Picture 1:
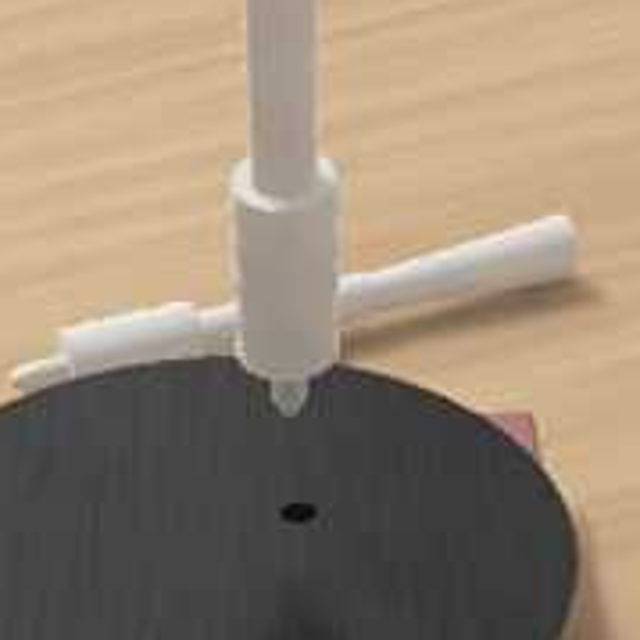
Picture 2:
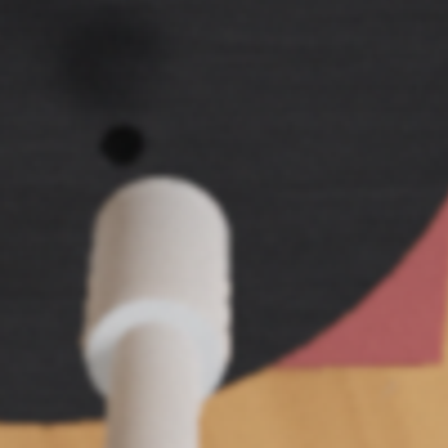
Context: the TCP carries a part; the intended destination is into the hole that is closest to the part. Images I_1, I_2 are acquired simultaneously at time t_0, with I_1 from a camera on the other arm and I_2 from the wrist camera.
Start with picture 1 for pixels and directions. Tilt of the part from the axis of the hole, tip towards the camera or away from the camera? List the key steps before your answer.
If it were straight, the part would be seen about 59° from end-on
It's seen about 50° from end-on
Its rear end leans 59 - 50 = 9° towards the camera, so its tip points away from the camera
Final answer: away

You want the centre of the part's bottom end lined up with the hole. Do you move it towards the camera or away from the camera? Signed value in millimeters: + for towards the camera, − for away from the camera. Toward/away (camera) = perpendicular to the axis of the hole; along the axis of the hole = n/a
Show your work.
Picture 1: tip at (289, 411), hole at (298, 512)
Picture 2: tip at (162, 193), hole at (122, 146)
Let g be the gap along the axis, d the offset away from picture 1's camera, and s the offset to the right in picture 1
s ≈ -0.7 mm
In picture 1 it looks 11.3 mm out along the axis: 0.83 g + 0.56 d = 11.3
In picture 2 it looks 2.4 mm across the axis (right is positive): 0.96 d - 0.27 s = 2.4
Solving: g = 12.1 mm, d = 2.3 mm
Final answer: 2.3

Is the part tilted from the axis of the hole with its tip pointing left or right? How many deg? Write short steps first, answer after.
Tip at (289, 411)
30 mm back along its center line: (283, 175)
If it were straight, that would be at (280, 152)
The difference has a component of 2.8 px right
At about 9.78 px/mm, that's 2.8 / 9.78 = 0.3 mm
Its rear end leans asin(0.3 / 30) = 1° that way, so its tip points left
Final answer: 1° left
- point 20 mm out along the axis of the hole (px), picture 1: (293, 358)
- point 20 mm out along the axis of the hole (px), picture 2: (148, 239)
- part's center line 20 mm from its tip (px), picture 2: (157, 299)
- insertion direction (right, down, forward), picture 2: [-0.06, -0.39, 0.92]
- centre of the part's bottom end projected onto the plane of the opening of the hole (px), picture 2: (146, 139)
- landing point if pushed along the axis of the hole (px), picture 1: (292, 501)

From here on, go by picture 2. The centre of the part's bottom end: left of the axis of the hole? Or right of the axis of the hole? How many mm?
2.4 mm right

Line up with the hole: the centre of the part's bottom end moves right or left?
left
